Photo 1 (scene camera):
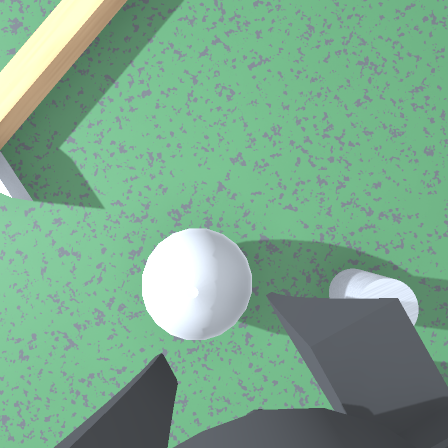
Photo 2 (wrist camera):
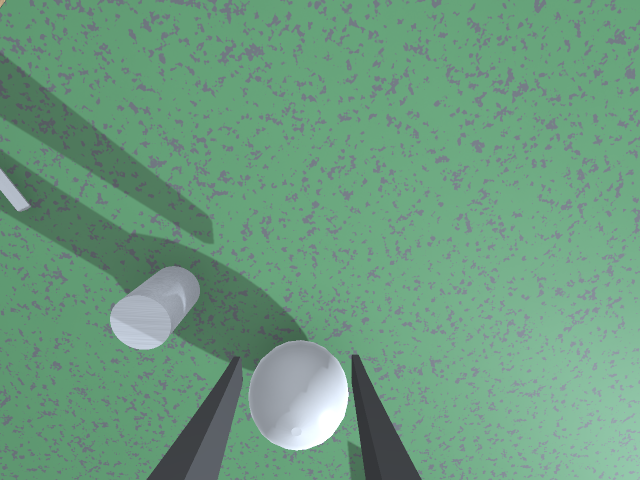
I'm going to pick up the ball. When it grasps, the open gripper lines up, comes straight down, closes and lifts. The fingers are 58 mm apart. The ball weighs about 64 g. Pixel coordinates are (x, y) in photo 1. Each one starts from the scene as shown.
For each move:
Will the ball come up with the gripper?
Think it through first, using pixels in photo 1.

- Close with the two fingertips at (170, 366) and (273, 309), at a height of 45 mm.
Way in: clear.
The fingers overlap it by 5 mm from their tips.
They meet a corner or a slope.
That's too steep for friction to hold.
Answer: No

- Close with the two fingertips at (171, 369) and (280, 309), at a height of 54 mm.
Way in: clear.
Between the pads: nothing. They close 2 mm short of it.
Answer: No
